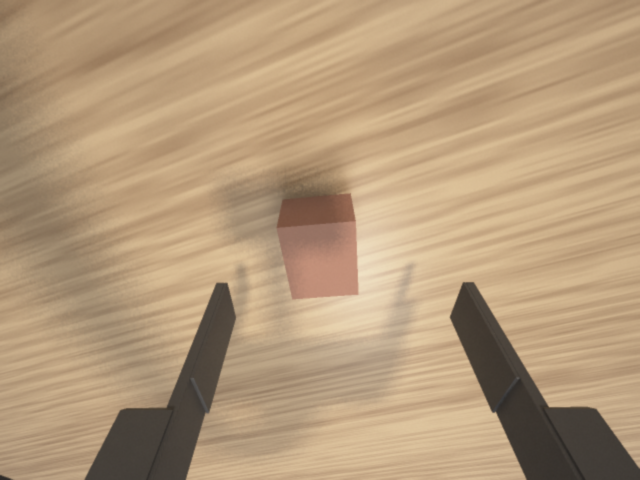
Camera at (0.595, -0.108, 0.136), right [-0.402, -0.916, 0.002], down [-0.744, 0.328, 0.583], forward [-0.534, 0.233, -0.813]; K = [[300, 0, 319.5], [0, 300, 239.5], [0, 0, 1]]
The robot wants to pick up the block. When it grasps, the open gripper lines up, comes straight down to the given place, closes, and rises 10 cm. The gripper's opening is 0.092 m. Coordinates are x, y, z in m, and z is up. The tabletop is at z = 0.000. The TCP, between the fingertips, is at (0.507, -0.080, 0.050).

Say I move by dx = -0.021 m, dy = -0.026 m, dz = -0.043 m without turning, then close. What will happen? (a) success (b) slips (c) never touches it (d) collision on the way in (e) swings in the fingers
d

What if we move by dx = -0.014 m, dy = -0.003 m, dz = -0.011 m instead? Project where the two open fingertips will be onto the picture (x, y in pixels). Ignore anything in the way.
(259, 301) and (457, 300)

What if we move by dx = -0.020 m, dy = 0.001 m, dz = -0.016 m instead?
(261, 302) and (448, 302)
